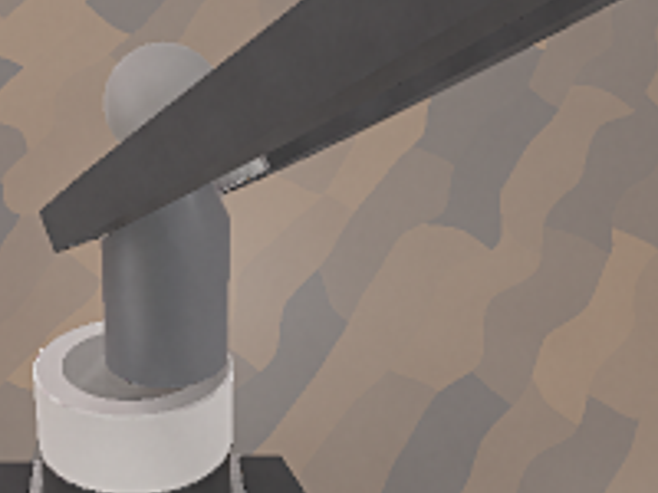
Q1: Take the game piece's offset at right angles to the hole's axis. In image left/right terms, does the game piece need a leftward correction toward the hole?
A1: Yes
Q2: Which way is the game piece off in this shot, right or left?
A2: It's off to the right.
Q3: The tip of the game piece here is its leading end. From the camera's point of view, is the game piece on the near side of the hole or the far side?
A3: The near side.
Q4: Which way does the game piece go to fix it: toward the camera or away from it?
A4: Away from the camera, 4 mm.
